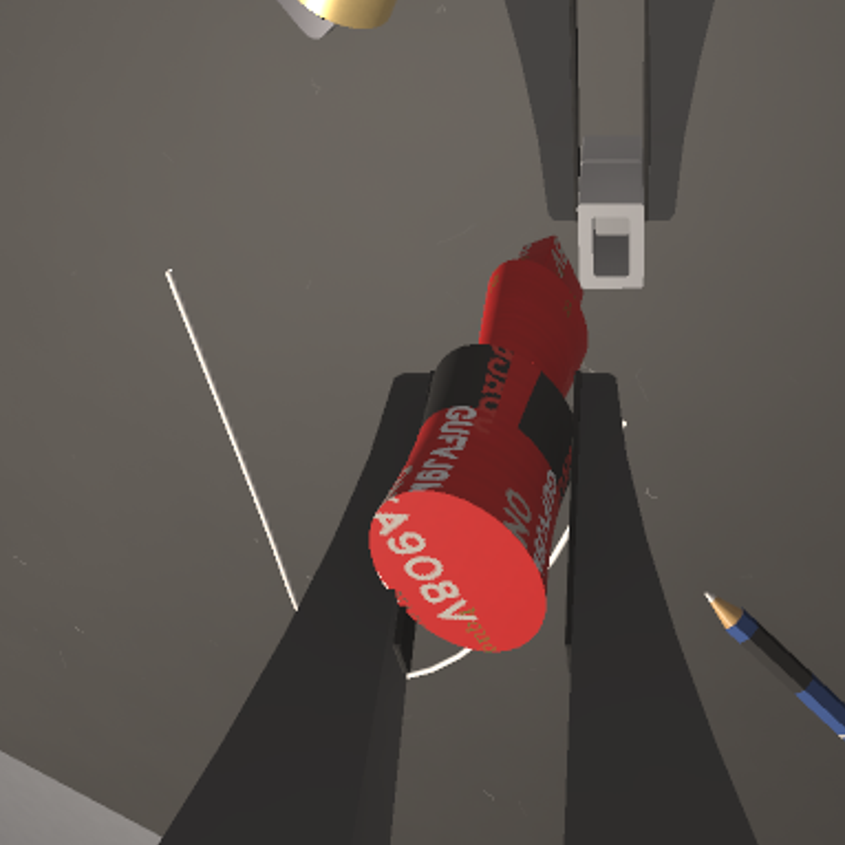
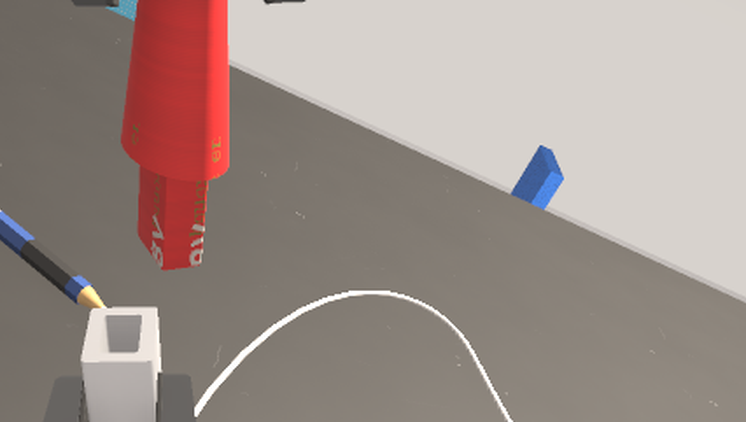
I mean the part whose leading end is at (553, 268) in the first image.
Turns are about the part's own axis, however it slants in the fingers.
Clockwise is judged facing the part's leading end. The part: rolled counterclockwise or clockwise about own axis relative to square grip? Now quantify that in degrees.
22° clockwise

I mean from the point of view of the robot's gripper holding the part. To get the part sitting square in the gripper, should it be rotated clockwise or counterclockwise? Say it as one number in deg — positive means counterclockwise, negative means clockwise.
-22

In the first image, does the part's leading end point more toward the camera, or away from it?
Away
